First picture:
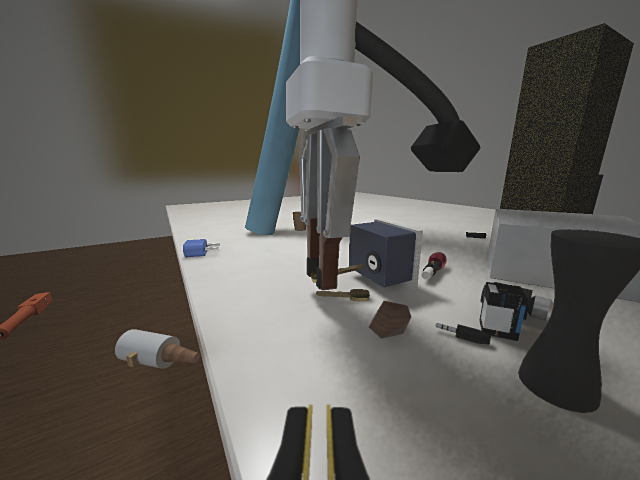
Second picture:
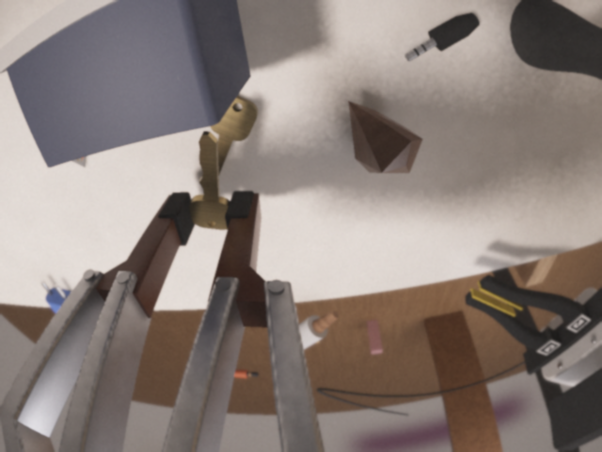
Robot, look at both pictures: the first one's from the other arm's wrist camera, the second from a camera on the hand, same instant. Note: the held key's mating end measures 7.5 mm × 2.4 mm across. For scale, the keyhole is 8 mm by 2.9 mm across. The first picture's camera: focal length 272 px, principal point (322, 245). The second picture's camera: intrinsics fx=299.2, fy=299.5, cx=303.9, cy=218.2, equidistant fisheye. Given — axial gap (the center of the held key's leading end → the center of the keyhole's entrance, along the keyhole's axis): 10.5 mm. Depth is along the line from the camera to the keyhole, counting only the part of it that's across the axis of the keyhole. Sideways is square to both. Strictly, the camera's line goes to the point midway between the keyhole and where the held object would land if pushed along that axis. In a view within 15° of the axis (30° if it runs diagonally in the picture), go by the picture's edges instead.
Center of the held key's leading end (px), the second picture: (205, 133)
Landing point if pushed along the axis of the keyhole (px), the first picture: (373, 263)

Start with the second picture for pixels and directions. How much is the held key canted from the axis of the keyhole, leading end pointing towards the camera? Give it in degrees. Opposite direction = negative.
15.7

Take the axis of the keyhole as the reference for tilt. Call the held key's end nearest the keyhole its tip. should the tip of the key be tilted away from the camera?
yes
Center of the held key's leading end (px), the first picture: (364, 265)

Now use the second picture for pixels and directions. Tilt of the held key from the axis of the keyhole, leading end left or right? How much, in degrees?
Right, 11.3°

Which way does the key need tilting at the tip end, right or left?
Left
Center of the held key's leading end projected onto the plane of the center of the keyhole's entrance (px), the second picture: (197, 103)

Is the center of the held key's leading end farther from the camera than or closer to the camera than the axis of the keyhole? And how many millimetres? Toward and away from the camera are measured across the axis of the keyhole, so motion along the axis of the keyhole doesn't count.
0.0 mm
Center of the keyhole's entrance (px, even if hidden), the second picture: (193, 105)

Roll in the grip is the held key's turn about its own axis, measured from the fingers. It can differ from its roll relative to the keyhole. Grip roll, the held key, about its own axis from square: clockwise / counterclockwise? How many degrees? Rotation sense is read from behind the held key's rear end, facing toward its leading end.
Counterclockwise, 0.1°
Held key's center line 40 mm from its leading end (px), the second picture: (211, 211)
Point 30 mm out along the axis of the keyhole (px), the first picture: (345, 268)
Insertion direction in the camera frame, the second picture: [-0.12, -0.76, -0.64]
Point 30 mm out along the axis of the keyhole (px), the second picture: (217, 182)
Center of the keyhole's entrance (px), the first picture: (372, 262)
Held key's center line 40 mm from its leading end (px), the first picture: (322, 275)
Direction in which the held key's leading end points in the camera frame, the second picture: [0.17, -0.64, -0.75]
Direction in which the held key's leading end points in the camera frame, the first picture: [0.97, -0.22, 0.12]

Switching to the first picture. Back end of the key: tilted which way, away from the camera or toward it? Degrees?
Away from the camera, 19.1°
